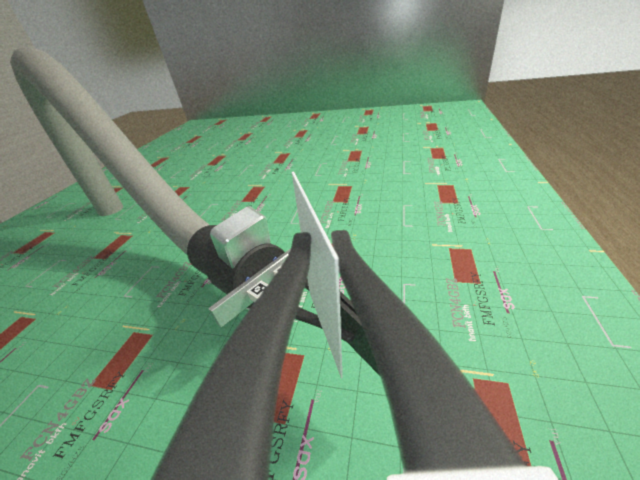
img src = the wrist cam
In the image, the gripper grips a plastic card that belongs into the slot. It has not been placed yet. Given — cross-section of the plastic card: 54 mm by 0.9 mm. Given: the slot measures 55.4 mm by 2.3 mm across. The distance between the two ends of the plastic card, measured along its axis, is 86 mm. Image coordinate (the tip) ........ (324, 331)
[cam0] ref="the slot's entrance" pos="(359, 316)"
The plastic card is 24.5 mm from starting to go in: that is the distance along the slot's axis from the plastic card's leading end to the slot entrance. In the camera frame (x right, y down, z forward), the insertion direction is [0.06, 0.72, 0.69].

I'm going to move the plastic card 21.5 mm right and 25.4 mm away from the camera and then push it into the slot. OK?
No. Turn the plastic card 22° counterclockwise, as seen from its rear end. Then make that move, and guide it straight in.
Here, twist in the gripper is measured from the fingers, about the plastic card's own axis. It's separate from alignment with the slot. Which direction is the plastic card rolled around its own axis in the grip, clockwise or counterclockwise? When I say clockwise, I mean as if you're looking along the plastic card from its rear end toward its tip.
counterclockwise
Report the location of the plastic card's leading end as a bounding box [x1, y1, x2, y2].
[310, 295, 341, 376]
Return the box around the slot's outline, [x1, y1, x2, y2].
[331, 290, 393, 346]
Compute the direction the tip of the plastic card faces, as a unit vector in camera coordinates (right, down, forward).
[0.07, 0.73, 0.68]
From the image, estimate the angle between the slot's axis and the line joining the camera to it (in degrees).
32°
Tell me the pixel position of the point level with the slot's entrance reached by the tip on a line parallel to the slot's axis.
(326, 351)
